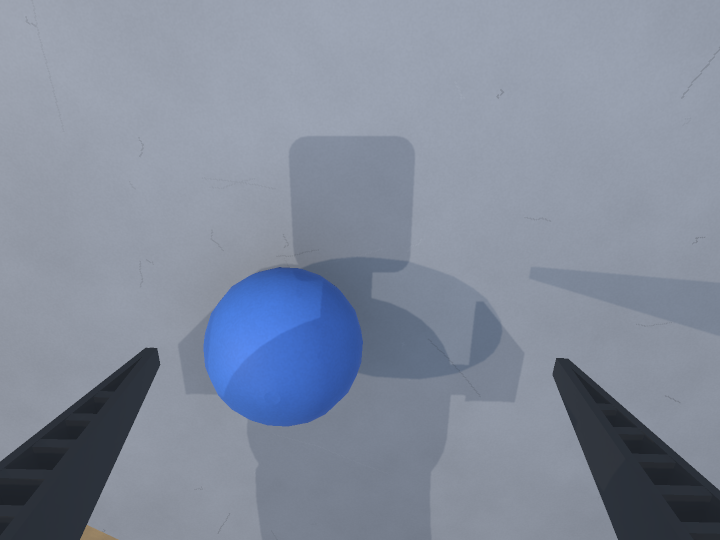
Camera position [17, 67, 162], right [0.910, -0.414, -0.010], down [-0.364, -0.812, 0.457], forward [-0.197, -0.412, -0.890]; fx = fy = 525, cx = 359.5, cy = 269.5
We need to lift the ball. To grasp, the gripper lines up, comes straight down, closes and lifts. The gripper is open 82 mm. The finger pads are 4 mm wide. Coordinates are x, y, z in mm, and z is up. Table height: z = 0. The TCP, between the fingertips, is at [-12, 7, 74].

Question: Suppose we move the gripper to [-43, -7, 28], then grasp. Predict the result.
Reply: It's held firmly, and lifts cleanly.

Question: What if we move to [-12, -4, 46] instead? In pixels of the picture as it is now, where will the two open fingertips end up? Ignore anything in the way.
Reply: [219, 322] and [531, 330]

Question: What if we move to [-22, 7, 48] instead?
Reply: [160, 307] and [480, 316]

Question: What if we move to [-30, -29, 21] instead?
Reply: [229, 358] and [477, 364]
